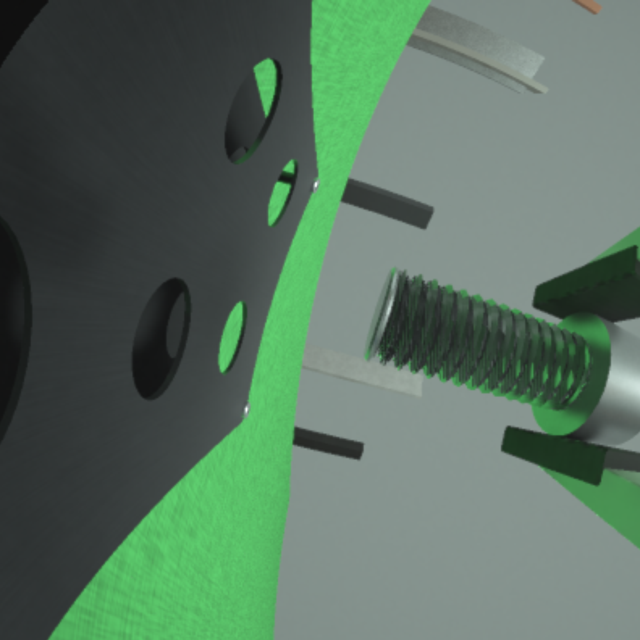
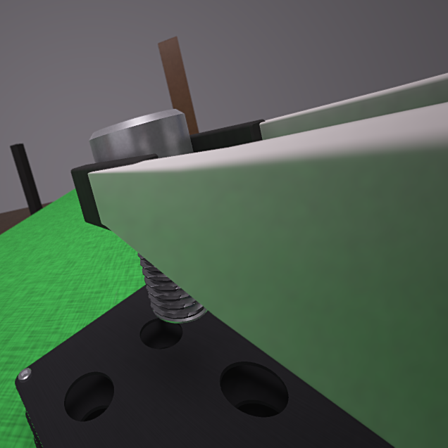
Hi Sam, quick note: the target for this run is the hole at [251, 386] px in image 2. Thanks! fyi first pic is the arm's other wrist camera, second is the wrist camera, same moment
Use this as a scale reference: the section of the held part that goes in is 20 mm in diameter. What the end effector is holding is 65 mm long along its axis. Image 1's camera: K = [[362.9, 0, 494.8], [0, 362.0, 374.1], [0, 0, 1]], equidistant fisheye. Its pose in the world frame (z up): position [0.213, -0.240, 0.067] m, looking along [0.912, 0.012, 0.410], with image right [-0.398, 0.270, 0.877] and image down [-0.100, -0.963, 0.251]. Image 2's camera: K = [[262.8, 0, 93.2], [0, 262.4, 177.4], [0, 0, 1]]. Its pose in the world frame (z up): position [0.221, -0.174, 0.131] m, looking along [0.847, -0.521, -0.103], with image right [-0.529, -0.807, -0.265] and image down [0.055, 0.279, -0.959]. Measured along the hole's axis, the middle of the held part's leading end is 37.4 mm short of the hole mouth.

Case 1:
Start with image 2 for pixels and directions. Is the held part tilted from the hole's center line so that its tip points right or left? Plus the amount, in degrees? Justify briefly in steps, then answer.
Tip at x=180, y=305
50 mm back along its center line: x=144, y=167
If it were straight, that would be at x=144, y=167
The difference has a component of 0.0 px right
At about 3.09 px/mm, that's 0.0 / 3.09 = 0.0 mm
Its rear end leans asin(0.0 / 50) = 0° that way
Answer: 0 degrees

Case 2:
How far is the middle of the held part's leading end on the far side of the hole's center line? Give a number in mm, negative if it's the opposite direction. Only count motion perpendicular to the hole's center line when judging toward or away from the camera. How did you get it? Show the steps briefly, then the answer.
Image 2: tip at x=180, y=305, hole at x=251, y=386
Image 1: tip at x=376, y=312, hole at x=164, y=339
Let g be the gap along the axis, d the offset away from image 2's camera, and s the offset to the right in image 2
s ≈ -17.2 mm
In image 2 it looks 20.9 mm out along the axis: 0.69 g + 0.72 d + 0.07 s = 20.9
In image 1 it looks -16.4 mm across the axis (down is positive): 0.65 d + 0.76 s = -16.4
Solving: g = 37.4 mm, d = -5.1 mm
Answer: -5.1
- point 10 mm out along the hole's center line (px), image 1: x=210, y=353
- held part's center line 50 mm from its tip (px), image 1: x=579, y=376
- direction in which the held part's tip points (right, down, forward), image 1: [-0.88, -0.25, -0.41]
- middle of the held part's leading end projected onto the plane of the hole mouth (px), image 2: x=203, y=399
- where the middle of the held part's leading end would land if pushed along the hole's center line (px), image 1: x=205, y=263
